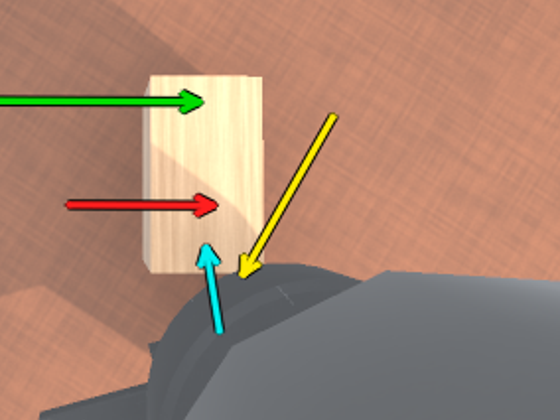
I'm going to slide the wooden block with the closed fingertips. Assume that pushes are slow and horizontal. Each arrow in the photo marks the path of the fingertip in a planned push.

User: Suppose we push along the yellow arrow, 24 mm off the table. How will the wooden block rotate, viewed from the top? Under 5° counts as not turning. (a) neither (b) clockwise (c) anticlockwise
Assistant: b
